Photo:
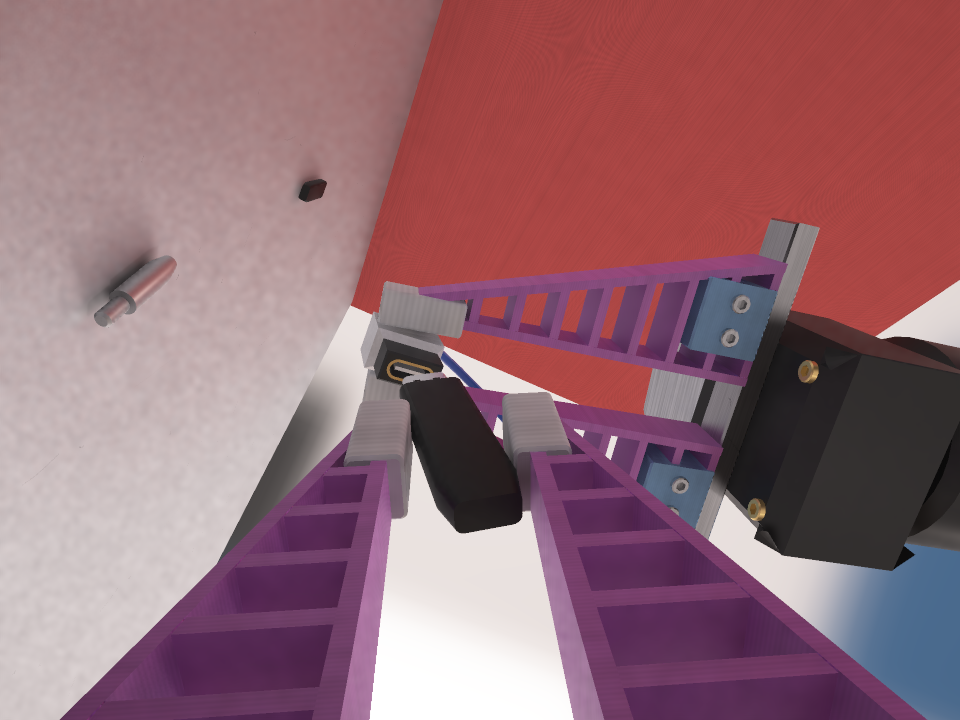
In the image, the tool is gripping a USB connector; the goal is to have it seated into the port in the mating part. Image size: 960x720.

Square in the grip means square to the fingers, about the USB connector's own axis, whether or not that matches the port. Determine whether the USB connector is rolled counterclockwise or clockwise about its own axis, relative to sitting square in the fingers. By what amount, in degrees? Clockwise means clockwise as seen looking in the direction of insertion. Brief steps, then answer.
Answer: Across its tip, its midline runs from [402, 382] to [445, 376]
Square in the fingers, that would run from [402, 382] to [445, 376]
So it's rolled about 0°
Answer: 0 degrees

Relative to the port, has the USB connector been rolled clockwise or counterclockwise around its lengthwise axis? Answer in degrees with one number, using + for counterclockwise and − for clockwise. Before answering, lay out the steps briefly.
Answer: Across its tip, its midline runs from [402, 382] to [445, 376]
Matched to the port, that would run from [403, 374] to [443, 385]
So it's rolled about 23° counterclockwise
Answer: +23

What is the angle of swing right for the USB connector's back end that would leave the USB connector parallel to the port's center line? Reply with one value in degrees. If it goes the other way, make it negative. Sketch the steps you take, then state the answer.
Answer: Tip at [424, 379]
30 mm back along its center line: [459, 453]
If it were straight, that would be at [455, 453]
The difference has a component of 4.6 px right
At about 6.77 px/mm, that's 4.6 / 6.77 = 0.7 mm
Its back end leans asin(0.7 / 30) = 1° that way, so its tip points left
Answer: -1

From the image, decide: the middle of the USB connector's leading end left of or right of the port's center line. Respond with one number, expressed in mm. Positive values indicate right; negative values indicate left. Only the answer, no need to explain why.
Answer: +2.0

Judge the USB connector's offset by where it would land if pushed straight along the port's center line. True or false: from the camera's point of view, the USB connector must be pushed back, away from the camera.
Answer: True

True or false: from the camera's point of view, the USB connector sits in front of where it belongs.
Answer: True

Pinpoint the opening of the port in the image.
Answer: [410, 373]

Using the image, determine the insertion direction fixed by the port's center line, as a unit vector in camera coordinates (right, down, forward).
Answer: [-0.23, -0.33, 0.91]

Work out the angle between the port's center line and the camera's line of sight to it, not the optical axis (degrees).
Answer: 22 degrees

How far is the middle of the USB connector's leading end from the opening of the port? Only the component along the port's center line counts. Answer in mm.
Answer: 11.9 mm

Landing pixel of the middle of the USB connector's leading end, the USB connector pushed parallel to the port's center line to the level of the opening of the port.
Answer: [415, 358]
